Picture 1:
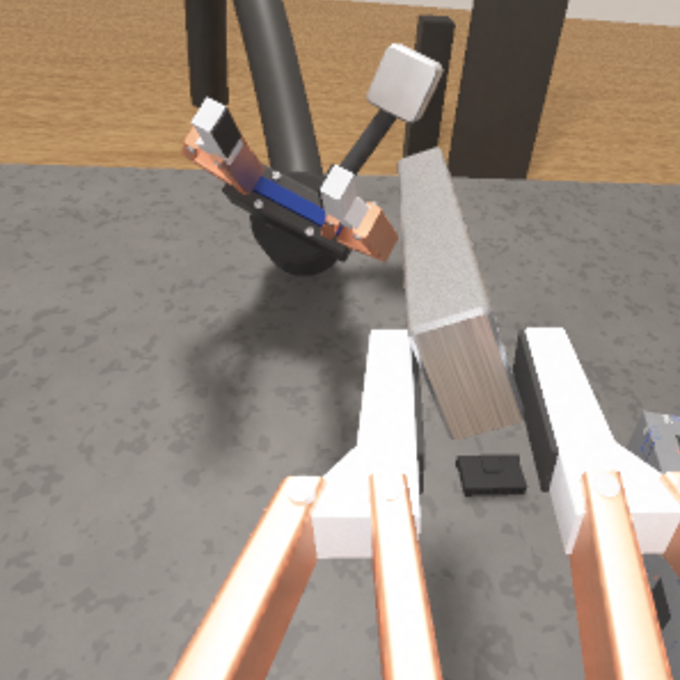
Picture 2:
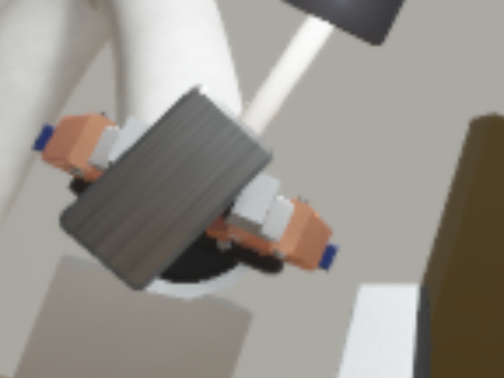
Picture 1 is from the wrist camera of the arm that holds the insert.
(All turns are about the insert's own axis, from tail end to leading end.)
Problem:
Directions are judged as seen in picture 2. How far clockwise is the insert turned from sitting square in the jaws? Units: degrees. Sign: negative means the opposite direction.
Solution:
19.4
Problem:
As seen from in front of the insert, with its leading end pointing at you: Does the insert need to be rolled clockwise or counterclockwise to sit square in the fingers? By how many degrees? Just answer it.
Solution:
19.4° counterclockwise
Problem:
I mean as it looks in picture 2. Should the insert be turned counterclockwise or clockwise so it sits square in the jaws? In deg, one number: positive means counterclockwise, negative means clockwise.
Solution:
19.4
